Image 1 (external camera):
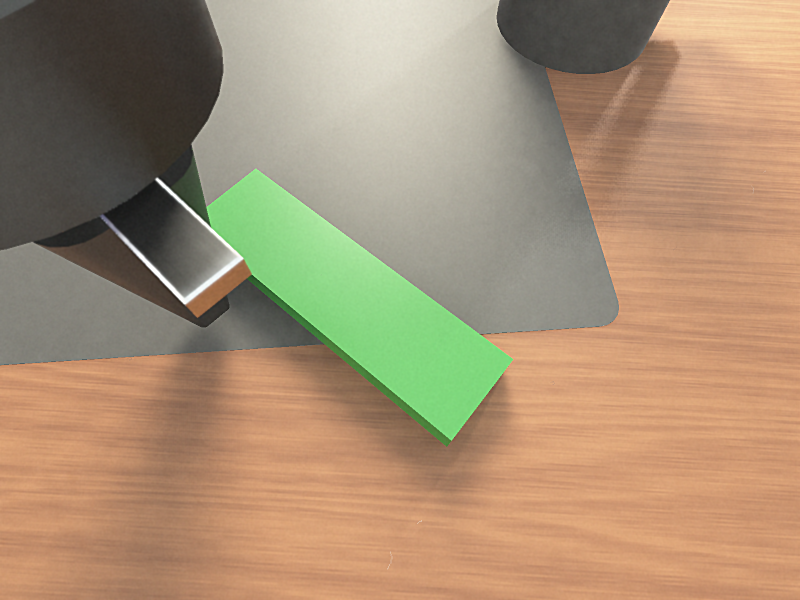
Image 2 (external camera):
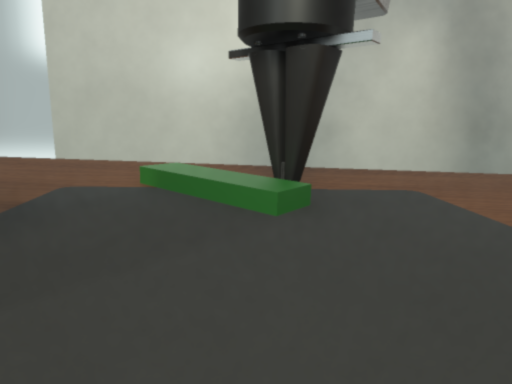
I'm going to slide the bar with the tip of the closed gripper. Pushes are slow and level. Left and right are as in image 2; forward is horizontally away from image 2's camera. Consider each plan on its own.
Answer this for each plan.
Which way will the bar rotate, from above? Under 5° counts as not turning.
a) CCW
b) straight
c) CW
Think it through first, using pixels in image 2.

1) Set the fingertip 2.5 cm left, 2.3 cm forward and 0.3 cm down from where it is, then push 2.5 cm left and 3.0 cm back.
Center of mass: (216, 183)
Path: (252, 180) to (215, 187)
The line of the push goes through the center of mass.
That leaves almost no lever to turn it.
Answer: b

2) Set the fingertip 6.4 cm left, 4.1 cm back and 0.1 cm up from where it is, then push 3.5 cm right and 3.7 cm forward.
Center of mass: (216, 183)
Path: (183, 190) to (245, 181)
Looking along the push, its line passes 1.3 cm right of the center of mass.
Pushing on the right turns it counterclockwise.
Answer: a

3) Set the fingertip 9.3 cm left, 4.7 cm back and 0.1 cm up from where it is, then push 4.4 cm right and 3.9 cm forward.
Center of mass: (216, 183)
Path: (129, 190) to (215, 180)
Looking along the push, its line passes 0.1 cm right of the center of mass.
That leaves almost no lever to turn it.
Answer: b

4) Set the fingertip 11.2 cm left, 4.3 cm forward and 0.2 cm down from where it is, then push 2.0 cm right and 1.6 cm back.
Center of mass: (216, 183)
Path: (146, 171) to (165, 175)
Looking along the push, its line passes 0.1 cm right of the center of mass.
That leaves almost no lever to turn it.
Answer: b
